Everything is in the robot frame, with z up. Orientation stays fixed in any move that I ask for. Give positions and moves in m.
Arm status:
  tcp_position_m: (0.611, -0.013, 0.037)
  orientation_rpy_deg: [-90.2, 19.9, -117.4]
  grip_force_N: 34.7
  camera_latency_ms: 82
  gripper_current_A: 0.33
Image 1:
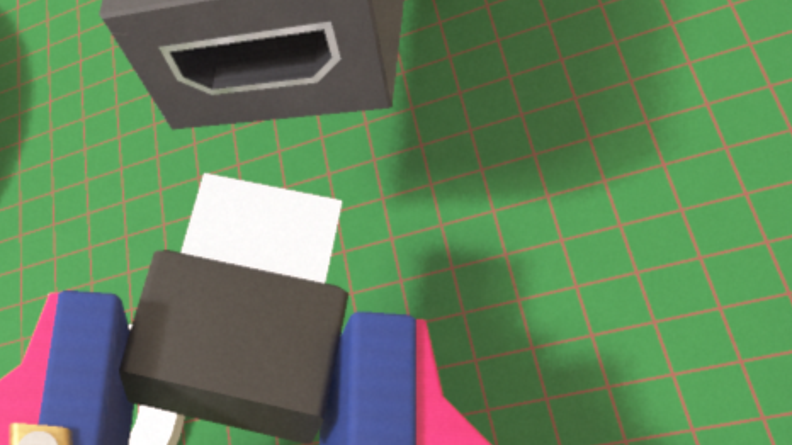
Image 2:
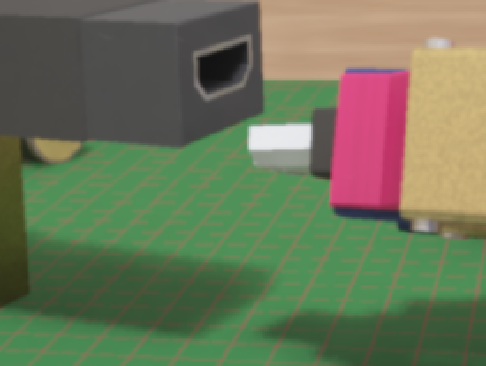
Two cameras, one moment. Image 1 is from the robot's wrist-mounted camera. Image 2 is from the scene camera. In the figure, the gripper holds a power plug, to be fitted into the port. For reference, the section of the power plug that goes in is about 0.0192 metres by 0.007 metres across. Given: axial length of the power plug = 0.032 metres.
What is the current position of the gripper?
(0.611, -0.013, 0.037)

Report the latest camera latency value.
82 ms
